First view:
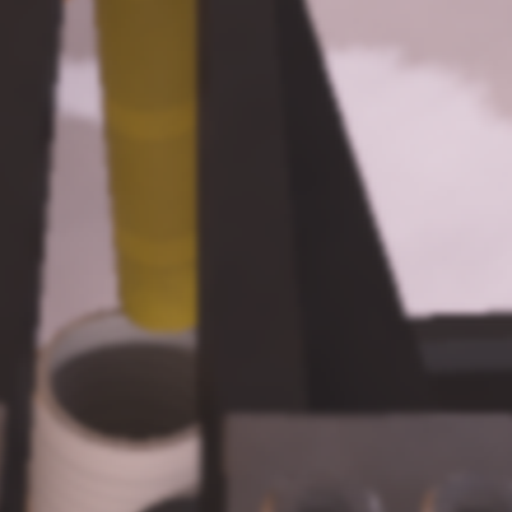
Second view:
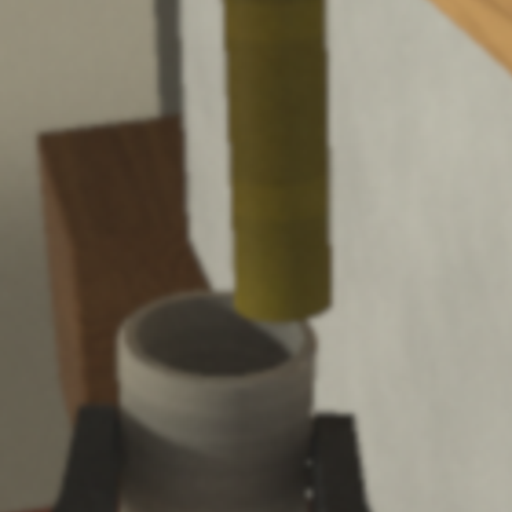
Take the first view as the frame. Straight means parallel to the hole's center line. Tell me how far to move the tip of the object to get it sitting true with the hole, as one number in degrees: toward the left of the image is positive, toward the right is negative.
4.4°
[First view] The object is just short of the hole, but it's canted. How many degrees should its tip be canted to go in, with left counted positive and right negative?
+4.4°
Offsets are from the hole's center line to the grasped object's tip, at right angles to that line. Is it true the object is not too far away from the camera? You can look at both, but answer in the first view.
No
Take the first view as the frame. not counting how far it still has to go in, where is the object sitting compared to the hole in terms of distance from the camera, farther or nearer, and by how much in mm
farther, 7 mm
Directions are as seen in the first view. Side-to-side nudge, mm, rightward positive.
-3 mm
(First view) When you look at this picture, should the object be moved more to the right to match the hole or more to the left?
left
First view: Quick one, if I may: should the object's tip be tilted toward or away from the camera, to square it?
Toward
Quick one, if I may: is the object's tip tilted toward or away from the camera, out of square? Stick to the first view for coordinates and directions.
Away
